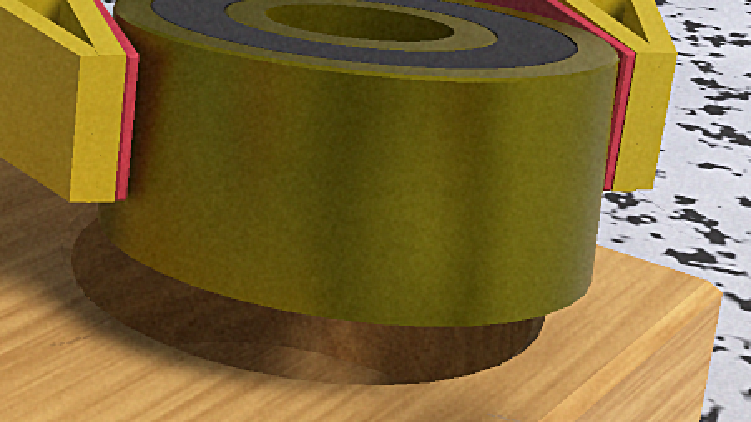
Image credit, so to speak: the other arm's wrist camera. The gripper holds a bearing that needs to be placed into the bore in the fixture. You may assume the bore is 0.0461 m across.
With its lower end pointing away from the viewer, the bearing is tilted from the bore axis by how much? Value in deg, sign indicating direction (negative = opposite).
-5

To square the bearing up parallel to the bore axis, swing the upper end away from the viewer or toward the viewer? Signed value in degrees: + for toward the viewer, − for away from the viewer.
+5

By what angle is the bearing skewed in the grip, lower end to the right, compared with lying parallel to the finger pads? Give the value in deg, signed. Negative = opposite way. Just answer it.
-2

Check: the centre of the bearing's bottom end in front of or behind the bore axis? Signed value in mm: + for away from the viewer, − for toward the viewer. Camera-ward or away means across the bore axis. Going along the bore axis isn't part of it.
-10.3

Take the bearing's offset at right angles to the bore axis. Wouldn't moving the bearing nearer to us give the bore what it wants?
No

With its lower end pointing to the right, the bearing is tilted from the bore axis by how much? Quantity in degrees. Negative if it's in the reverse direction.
+1

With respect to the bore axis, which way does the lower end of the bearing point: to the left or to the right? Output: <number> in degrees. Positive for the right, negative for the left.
+1

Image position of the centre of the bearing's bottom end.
(337, 235)

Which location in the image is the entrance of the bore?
(297, 266)

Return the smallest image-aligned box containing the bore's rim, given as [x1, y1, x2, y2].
[72, 179, 533, 378]

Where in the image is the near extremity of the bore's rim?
(282, 371)

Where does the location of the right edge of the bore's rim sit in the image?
(533, 302)

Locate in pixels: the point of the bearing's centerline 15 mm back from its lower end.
(352, 80)

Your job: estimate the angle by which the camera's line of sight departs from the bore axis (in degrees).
66

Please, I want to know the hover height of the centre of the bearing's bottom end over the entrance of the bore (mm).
8.3

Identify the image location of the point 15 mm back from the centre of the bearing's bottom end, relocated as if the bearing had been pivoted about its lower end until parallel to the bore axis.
(355, 84)

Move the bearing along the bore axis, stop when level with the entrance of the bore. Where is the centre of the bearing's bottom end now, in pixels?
(327, 315)
